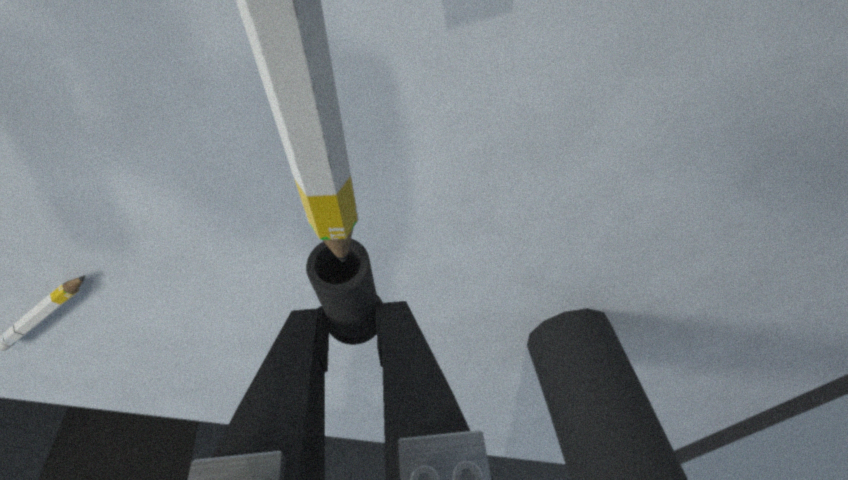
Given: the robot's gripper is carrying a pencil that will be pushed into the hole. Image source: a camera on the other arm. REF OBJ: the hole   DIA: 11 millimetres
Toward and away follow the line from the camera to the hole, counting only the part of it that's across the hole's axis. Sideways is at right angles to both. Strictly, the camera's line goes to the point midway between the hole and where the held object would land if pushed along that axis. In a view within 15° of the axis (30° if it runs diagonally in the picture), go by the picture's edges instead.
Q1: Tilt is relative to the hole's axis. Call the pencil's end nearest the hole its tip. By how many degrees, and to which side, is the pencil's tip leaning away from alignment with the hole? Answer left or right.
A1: 2 degrees, left
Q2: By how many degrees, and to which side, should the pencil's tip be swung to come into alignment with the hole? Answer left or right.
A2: 2 degrees, right
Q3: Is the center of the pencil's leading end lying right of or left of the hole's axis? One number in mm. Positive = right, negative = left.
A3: 1.5
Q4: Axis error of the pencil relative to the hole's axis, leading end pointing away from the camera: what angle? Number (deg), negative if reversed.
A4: -3
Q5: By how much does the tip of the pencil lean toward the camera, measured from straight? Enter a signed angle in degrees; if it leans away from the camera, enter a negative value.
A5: 3°
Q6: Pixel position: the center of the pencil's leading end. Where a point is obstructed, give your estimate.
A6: [343, 260]
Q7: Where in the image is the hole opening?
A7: [337, 263]
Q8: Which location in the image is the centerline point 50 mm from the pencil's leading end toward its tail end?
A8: [299, 84]
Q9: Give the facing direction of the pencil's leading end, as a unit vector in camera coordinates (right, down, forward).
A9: [-0.01, 0.57, 0.82]
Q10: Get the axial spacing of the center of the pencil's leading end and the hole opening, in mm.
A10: 1.3 mm
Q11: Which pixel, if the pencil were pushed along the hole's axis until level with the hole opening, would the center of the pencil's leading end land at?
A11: [344, 262]
